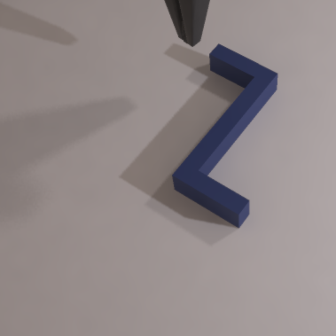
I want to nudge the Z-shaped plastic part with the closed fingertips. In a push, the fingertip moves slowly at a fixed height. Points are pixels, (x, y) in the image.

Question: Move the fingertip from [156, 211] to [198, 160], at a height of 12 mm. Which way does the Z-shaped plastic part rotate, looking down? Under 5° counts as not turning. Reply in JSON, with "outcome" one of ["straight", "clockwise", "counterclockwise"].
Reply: {"outcome": "straight"}

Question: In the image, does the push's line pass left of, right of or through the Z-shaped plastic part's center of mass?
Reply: Through it

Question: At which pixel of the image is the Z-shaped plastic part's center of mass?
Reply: [228, 129]

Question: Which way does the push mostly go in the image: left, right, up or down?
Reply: up
